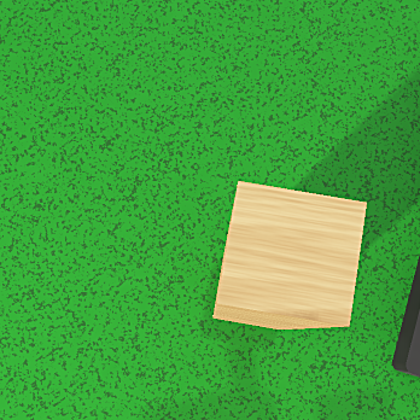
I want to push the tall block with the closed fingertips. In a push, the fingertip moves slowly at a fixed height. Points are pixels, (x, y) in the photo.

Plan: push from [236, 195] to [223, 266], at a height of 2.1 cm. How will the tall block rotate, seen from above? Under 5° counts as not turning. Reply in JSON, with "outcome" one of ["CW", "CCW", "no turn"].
{"outcome": "CCW"}
